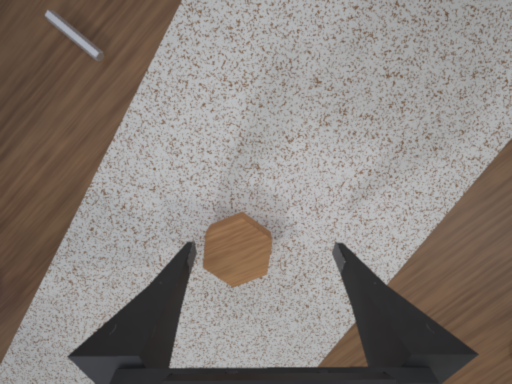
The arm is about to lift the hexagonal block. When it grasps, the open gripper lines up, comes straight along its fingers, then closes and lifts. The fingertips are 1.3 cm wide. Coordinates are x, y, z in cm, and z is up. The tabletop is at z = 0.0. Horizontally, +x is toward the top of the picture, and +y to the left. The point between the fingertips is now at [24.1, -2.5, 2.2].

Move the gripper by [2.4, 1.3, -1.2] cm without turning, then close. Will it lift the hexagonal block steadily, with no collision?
No.
